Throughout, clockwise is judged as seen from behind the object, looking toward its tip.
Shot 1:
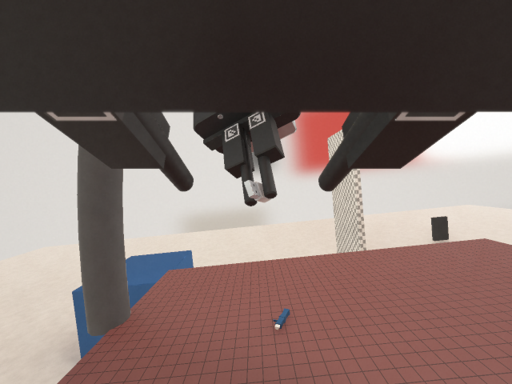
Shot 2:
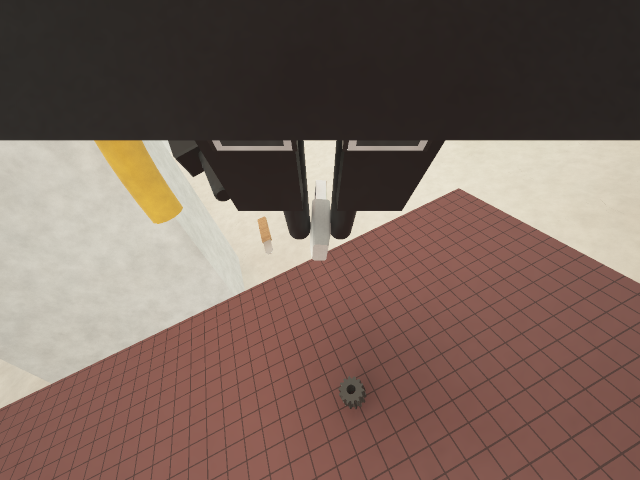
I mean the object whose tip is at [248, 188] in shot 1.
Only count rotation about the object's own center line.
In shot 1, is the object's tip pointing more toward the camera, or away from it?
toward
